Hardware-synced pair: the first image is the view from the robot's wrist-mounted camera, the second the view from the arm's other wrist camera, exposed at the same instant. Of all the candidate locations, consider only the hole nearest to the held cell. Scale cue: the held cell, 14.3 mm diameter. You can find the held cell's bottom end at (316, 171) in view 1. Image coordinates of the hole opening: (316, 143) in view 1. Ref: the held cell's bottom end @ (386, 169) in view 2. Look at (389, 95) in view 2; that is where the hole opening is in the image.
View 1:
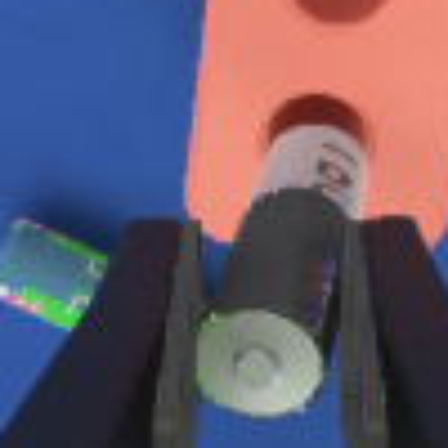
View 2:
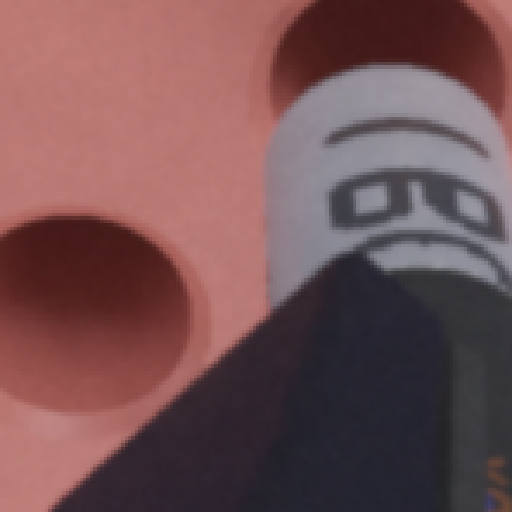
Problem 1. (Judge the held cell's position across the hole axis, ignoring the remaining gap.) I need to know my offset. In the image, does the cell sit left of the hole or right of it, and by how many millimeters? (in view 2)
Left of it, 0.7 mm
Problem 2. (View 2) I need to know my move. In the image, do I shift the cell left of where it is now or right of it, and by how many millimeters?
Right of it, 0.7 mm
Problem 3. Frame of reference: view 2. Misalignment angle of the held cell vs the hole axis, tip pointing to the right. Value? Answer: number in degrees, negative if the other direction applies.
0
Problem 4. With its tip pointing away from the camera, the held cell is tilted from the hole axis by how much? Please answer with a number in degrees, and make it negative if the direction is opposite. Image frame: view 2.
-6
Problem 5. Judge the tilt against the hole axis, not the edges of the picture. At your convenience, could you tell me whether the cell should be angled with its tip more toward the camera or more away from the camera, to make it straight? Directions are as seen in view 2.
Away
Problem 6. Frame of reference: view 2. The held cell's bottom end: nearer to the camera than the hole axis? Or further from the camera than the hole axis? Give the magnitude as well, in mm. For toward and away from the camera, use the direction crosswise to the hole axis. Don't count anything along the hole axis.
further, 0.3 mm
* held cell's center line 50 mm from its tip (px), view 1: (258, 364)
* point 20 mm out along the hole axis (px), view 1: (312, 211)
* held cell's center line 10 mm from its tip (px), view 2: (398, 265)
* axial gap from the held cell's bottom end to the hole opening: 10.0 mm
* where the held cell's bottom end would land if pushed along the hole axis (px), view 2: (378, 100)
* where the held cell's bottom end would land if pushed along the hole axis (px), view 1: (318, 139)
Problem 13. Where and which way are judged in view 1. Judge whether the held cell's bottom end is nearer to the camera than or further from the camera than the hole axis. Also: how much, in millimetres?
nearer, 0.8 mm
